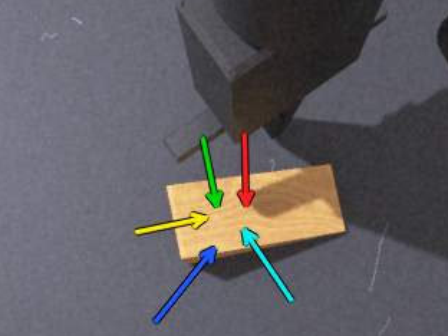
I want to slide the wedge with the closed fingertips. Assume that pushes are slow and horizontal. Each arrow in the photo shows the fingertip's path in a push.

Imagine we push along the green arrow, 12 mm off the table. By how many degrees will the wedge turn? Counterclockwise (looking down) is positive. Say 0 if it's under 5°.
20
